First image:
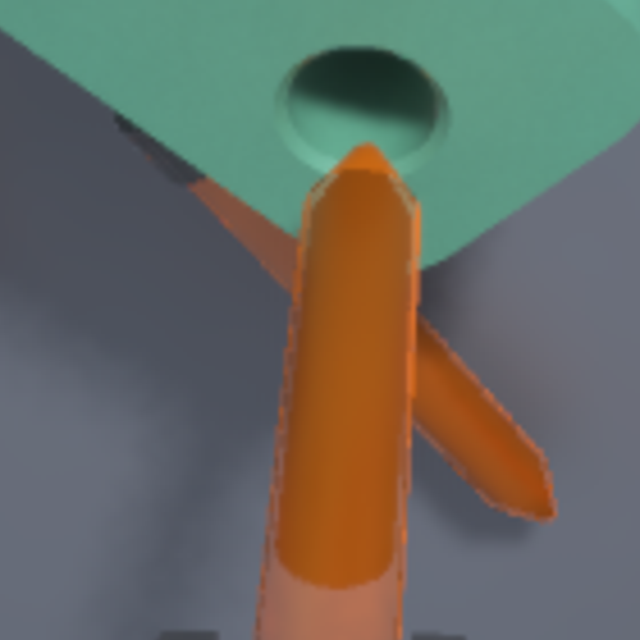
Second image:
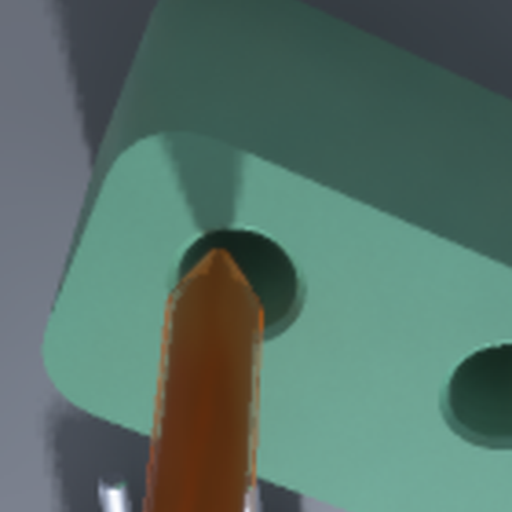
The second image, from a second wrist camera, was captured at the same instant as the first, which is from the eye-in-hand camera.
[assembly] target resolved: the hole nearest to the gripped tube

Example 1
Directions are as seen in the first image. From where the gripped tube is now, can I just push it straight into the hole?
No. Swing the gripped tube's back end 7 deg farther from the camera, pivoting on its tip. Shift the gripped tube 4.0 mm closer to the camera. Then guide it straight in.
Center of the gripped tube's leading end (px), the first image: (366, 154)
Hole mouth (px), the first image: (361, 115)
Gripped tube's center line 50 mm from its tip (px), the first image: (331, 586)
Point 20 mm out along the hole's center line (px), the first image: (348, 287)
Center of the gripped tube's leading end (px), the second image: (218, 257)
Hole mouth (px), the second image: (236, 287)
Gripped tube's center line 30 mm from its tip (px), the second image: (202, 462)
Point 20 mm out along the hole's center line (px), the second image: (219, 400)
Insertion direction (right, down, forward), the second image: [0.04, -0.70, 0.71]
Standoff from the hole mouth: 0.3 mm
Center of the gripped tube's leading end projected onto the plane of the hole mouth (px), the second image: (218, 256)
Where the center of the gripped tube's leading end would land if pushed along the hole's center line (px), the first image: (367, 152)
